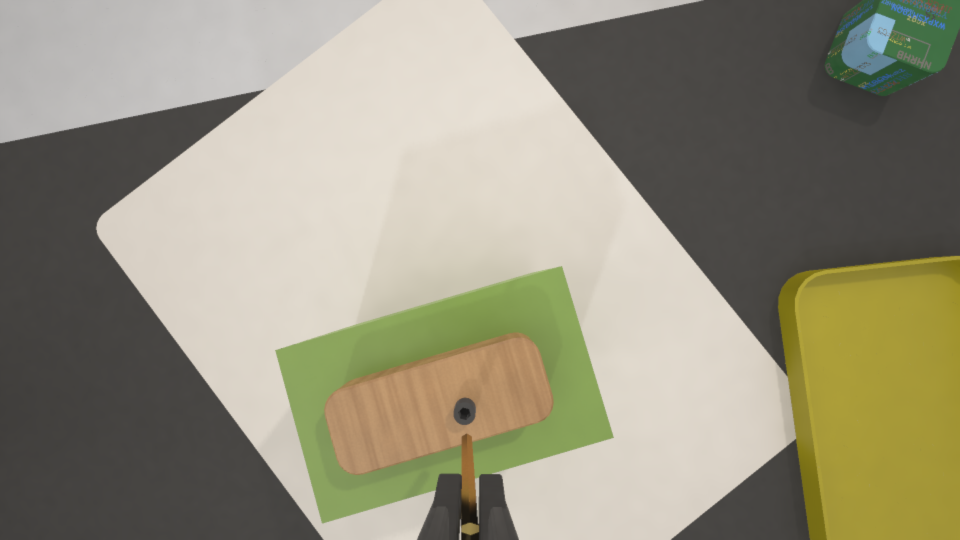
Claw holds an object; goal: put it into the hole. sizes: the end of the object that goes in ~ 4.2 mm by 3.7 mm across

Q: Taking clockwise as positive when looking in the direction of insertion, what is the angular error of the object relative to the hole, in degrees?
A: 17°
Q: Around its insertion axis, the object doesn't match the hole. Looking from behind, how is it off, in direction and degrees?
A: Clockwise by 17°
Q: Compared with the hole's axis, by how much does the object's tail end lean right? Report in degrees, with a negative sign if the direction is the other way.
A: 3
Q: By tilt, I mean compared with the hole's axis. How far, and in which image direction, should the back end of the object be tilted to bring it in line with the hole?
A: 3° to the left
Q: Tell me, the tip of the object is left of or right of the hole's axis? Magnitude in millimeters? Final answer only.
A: 2.0 mm right
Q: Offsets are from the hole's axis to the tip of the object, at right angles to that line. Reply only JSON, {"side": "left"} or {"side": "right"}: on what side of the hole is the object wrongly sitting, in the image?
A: {"side": "right"}
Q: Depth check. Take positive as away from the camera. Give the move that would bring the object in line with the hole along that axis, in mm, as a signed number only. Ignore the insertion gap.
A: -6.1
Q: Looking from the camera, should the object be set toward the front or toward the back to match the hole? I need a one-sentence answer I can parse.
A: It should be set toward the front.
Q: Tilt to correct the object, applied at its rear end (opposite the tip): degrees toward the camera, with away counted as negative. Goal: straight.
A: -4°
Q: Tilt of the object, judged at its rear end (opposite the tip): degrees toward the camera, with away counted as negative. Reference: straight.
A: 4°
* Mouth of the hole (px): x=464, y=413
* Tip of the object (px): x=466, y=439
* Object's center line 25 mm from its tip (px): x=467, y=469
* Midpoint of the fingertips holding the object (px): x=470, y=492
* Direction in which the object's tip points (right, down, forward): [-0.05, 0.09, 0.99]
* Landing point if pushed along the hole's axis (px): x=467, y=430
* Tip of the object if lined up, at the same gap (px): x=463, y=421
